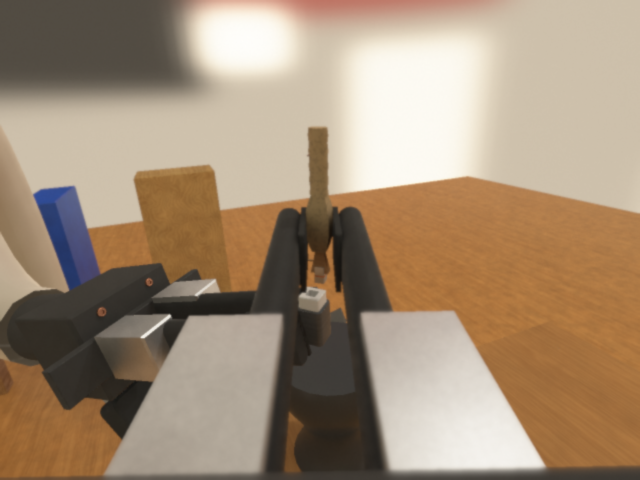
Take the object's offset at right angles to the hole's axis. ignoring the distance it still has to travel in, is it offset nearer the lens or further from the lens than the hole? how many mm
nearer the lens, 3.0 mm
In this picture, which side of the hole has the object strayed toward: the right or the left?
It has strayed toward the right.
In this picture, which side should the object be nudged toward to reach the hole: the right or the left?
It should be nudged toward the left.
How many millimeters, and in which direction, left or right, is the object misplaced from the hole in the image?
4.1 mm, right
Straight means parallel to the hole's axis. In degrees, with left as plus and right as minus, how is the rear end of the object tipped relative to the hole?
-2°
